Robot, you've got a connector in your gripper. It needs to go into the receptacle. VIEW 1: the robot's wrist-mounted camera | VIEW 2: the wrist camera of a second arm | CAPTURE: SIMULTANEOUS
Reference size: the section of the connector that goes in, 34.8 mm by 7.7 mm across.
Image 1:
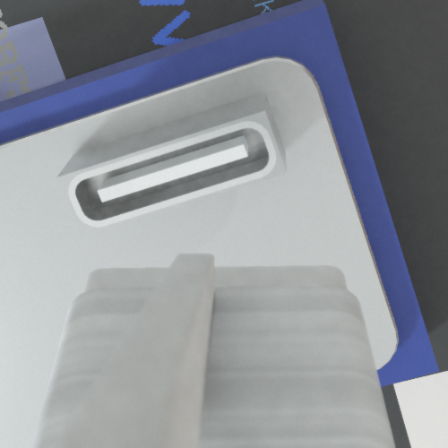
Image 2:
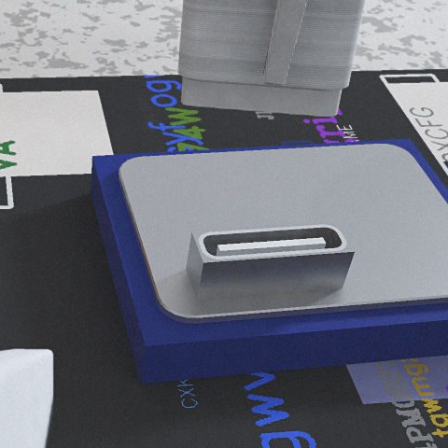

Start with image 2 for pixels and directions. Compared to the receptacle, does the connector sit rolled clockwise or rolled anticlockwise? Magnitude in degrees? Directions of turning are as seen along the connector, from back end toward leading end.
19° clockwise

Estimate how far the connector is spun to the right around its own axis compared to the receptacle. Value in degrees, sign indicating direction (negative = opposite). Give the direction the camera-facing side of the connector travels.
-19

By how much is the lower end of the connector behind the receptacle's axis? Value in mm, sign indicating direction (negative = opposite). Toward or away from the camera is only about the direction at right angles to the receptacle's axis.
2.3

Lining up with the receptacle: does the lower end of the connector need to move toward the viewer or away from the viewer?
Toward

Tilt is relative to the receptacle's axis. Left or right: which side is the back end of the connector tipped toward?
Left

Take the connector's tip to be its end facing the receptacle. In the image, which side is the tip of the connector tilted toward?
Right

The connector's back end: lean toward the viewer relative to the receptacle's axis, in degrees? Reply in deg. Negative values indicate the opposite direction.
-9
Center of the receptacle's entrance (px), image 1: (171, 175)
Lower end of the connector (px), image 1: (216, 288)
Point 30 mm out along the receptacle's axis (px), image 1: (145, 250)
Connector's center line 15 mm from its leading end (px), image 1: (215, 369)
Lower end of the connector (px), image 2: (258, 105)
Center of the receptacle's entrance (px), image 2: (272, 241)
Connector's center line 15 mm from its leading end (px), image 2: (267, 37)
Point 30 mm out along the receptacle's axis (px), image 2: (298, 137)
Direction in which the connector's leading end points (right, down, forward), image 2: [-0.02, 0.80, 0.60]
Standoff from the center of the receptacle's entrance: 34.7 mm
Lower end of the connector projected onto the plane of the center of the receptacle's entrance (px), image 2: (233, 228)
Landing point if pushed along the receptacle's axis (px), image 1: (228, 192)

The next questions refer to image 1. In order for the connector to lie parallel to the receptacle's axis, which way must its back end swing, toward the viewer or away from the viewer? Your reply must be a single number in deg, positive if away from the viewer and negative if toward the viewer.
-9
